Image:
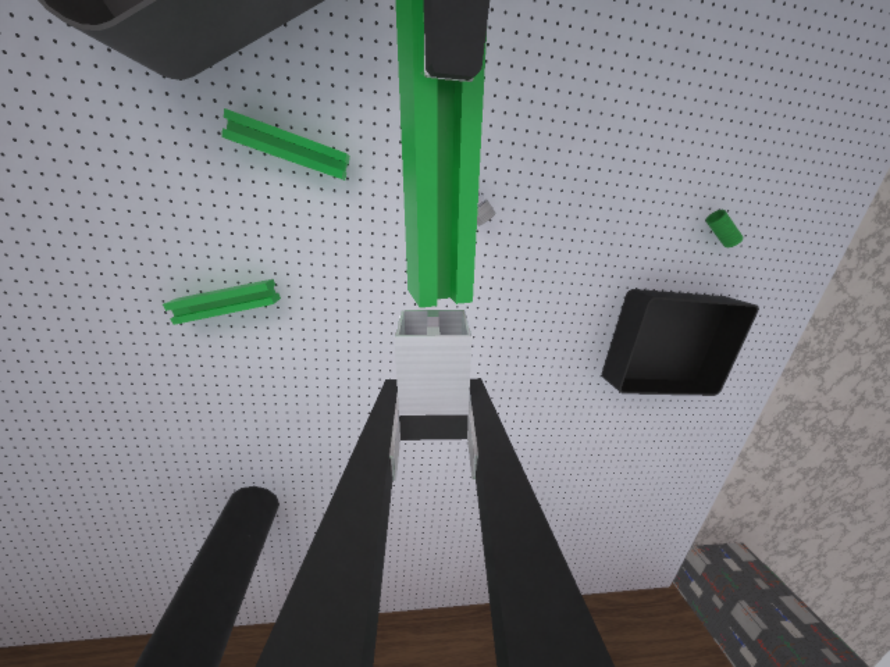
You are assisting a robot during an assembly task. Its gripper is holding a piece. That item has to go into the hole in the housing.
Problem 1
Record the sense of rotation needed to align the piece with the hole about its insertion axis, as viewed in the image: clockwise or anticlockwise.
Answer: clockwise
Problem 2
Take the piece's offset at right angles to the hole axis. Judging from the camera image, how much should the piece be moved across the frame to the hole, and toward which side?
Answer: 2.1 mm toward the left
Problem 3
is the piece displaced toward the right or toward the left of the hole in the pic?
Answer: toward the right
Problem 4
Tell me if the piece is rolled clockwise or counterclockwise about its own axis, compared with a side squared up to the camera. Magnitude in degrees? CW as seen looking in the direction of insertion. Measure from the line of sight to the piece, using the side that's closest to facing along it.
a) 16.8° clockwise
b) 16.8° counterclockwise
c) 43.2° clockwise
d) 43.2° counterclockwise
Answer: b
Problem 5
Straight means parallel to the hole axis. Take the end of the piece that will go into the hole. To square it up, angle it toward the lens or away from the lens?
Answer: Toward the lens
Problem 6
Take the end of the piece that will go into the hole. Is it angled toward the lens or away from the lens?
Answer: Away from the lens
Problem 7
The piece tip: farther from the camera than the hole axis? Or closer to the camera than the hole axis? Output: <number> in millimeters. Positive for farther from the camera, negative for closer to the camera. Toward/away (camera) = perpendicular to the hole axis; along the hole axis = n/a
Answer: 11.3
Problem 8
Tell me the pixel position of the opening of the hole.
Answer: [433, 321]
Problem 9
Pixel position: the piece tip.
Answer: [438, 295]
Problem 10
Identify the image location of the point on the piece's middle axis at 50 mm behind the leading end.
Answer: [439, 152]
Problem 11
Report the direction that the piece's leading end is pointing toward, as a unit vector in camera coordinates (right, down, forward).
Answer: [-0.01, 0.90, 0.44]
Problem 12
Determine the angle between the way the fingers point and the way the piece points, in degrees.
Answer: 0.0°
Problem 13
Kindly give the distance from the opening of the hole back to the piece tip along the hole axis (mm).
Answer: 6.5 mm
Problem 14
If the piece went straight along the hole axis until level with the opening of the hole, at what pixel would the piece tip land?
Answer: [438, 311]
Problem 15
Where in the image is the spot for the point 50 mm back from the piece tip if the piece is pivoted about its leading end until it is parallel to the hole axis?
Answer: [439, 153]
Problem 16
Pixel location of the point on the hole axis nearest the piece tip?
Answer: [433, 305]
